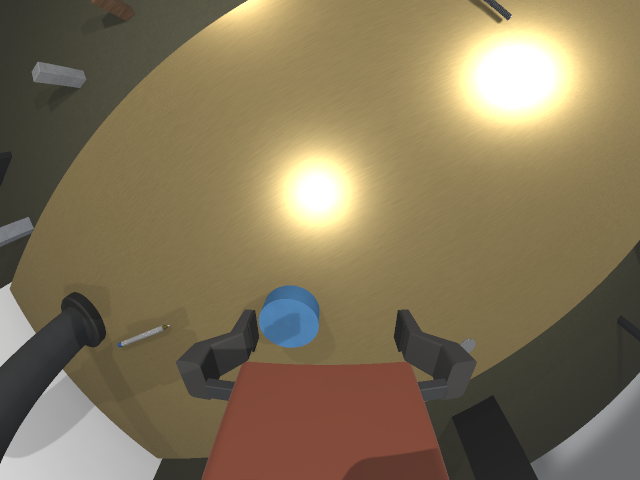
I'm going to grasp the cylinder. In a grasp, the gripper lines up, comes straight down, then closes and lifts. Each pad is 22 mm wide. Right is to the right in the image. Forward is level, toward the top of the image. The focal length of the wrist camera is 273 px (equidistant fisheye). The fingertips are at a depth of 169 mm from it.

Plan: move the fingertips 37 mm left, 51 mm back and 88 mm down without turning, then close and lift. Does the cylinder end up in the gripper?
Yes.

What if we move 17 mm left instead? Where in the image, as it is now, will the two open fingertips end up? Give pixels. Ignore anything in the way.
[232, 322] and [369, 324]

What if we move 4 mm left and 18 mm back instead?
[254, 344] and [385, 344]

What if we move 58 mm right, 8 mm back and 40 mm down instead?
[343, 305] and [449, 300]

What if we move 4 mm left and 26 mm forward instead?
[246, 288] and [394, 289]
